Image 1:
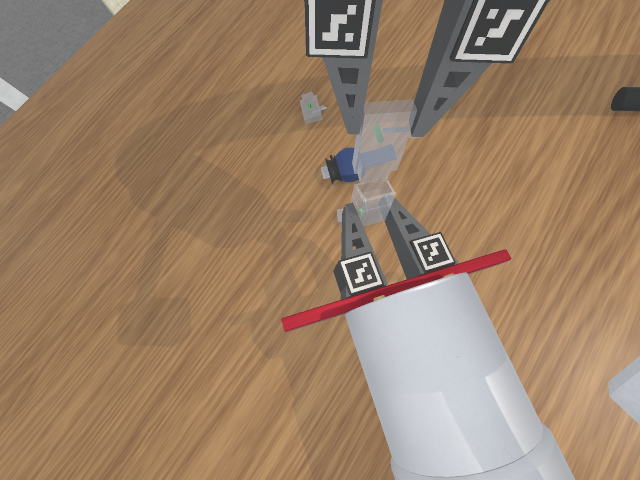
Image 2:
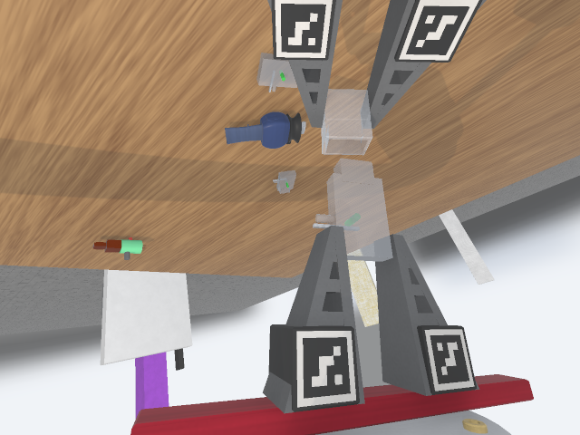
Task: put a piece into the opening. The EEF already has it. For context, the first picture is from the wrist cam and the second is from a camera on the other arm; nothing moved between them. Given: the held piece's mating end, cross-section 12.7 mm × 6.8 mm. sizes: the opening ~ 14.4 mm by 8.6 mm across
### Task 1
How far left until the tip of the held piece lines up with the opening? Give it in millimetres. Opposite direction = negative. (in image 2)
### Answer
+1.9
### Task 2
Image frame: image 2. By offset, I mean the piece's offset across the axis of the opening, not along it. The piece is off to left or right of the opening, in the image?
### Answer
Right
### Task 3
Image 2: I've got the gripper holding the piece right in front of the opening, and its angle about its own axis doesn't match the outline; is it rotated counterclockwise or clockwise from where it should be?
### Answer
It's rotated 12° clockwise from where it should be.
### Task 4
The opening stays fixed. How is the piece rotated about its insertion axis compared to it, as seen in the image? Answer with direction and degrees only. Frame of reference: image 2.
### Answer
clockwise 12 degrees
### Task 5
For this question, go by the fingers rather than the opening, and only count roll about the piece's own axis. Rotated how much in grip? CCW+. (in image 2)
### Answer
+10°
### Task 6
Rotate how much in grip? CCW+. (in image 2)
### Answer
-10°
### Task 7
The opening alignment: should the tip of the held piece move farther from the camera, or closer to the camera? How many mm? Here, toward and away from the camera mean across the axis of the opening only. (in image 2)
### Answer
2.2 mm closer
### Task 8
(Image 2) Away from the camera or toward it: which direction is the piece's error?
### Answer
Away from the camera.
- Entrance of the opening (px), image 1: (375, 188)
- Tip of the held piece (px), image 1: (371, 177)
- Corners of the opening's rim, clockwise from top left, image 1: (357, 185), (384, 178), (392, 191), (364, 198)
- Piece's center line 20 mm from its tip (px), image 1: (380, 143)
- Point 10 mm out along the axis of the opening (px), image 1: (379, 173)
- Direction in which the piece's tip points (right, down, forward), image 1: [0.00, 0.50, 0.86]
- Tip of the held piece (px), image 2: (352, 164)
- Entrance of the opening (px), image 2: (346, 146)
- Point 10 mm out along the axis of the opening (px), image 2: (347, 169)
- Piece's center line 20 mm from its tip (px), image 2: (357, 213)
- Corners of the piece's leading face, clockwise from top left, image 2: (340, 157), (371, 161), (363, 170), (334, 167)
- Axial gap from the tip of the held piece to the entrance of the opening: 6.8 mm
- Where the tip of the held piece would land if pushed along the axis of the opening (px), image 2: (351, 149)
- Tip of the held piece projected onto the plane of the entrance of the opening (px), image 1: (369, 187)
